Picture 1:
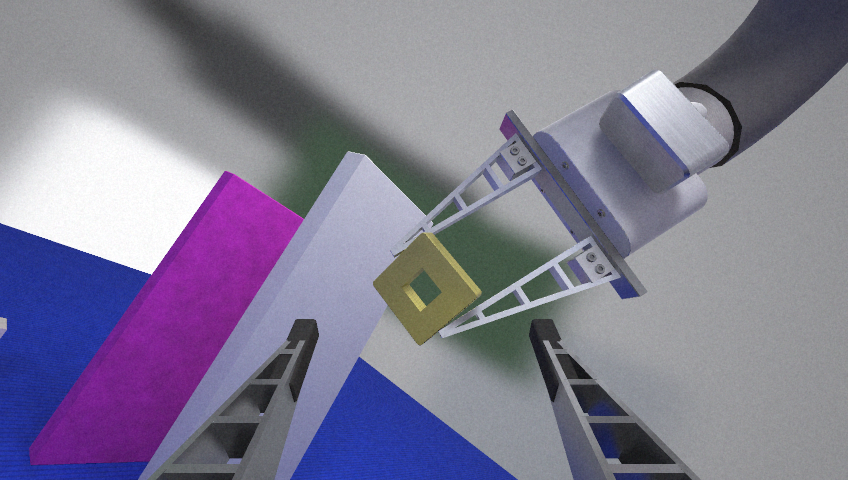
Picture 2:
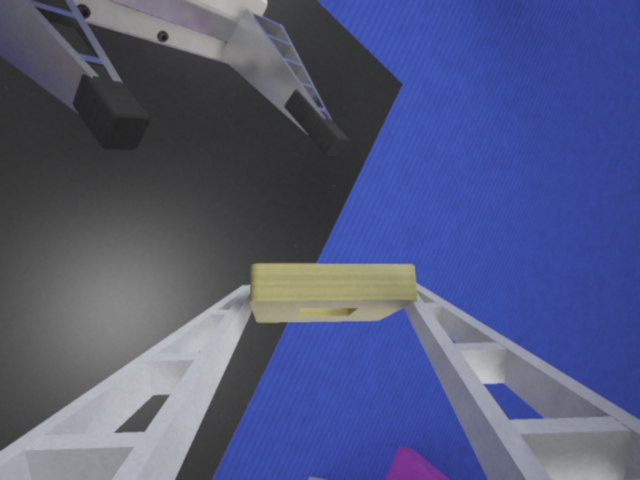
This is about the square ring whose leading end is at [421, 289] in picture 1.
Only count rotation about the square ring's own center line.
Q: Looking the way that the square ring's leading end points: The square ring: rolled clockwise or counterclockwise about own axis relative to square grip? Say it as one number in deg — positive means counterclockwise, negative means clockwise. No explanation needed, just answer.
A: -8

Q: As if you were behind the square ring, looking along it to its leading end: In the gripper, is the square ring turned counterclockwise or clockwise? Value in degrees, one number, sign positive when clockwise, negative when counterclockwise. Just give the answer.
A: +8

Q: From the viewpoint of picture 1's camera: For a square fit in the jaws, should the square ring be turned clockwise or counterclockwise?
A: clockwise

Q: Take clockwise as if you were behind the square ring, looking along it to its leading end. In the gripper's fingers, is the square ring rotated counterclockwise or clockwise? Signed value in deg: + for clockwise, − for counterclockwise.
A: +8
